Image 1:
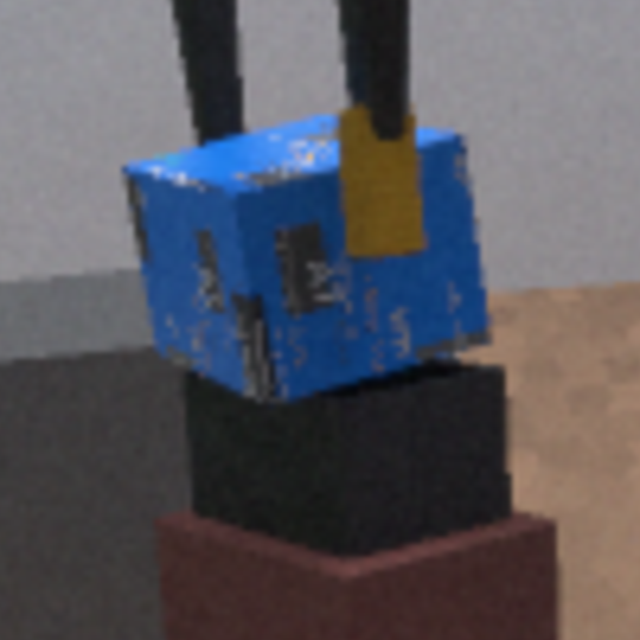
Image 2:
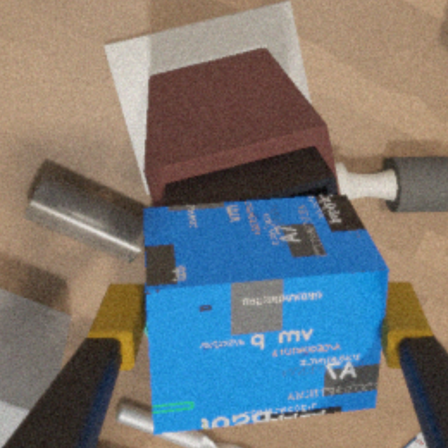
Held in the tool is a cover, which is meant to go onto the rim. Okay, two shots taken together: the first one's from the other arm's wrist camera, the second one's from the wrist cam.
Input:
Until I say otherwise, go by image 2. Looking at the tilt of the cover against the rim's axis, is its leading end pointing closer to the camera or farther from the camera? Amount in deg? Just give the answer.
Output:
closer, 7 degrees
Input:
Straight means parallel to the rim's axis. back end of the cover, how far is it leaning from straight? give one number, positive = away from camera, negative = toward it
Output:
+7°
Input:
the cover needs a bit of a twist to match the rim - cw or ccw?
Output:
ccw
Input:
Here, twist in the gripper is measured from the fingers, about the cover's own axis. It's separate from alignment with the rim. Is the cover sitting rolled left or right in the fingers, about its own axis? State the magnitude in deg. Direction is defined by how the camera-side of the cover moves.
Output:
right, 1 degree
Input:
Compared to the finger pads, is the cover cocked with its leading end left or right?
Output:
left
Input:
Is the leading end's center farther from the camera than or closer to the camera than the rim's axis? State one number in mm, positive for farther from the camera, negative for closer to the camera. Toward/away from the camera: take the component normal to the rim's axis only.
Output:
0.2
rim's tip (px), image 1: x=338, y=370
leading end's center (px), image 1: x=315, y=349
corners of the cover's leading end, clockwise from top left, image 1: x=157, y=354, x=356, y=299, x=492, y=343, x=268, y=407
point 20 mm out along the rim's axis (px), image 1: x=328, y=216
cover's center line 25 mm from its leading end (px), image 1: x=285, y=162
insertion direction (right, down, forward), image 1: [0.11, 0.95, 0.29]
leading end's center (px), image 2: x=246, y=265
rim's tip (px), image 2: x=264, y=252
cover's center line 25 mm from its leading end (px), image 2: x=267, y=348
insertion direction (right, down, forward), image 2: [-0.14, -0.26, 0.96]
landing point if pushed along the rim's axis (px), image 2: x=245, y=259
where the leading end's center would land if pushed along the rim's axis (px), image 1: x=317, y=367
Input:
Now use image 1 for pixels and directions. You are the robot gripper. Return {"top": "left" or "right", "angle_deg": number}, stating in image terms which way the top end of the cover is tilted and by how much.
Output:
{"top": "left", "angle_deg": 5}
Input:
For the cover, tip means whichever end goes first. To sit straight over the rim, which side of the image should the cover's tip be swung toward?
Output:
Left
